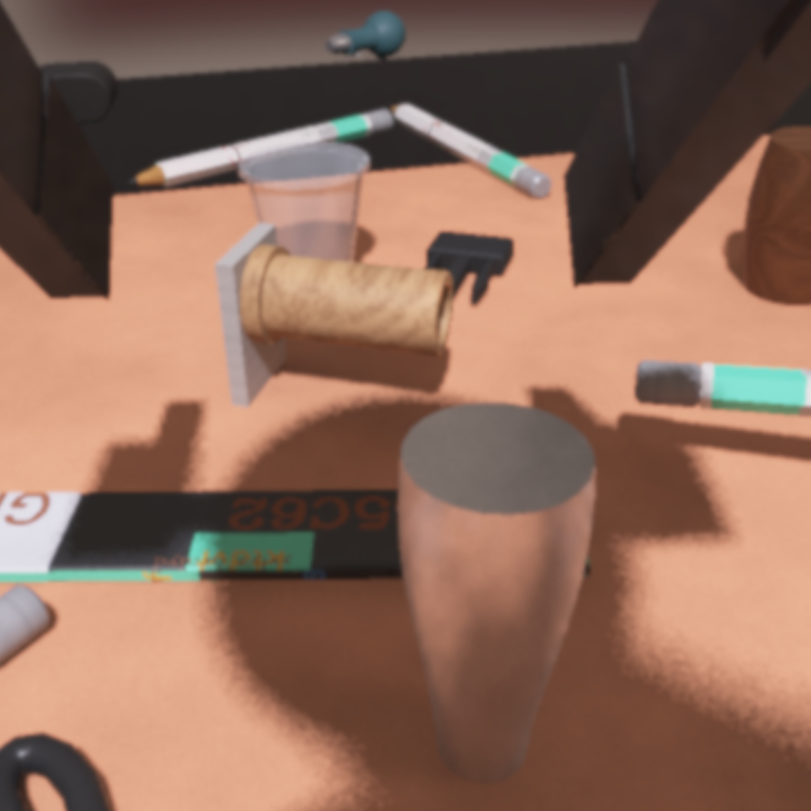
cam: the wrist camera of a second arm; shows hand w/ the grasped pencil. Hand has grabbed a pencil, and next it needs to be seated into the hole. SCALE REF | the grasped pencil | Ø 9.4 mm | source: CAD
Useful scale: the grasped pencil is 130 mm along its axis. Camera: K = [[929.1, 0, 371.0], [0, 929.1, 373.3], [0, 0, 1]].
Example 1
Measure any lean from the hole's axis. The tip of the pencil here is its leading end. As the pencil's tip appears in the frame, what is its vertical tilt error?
Tip tilted down
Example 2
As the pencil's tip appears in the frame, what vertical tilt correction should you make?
Tip tilted up
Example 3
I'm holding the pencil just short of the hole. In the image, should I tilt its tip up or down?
Up
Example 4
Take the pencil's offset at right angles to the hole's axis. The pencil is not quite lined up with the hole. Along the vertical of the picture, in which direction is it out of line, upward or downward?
Downward
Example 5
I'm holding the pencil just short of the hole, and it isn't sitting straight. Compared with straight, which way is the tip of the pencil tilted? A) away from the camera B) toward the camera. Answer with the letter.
A
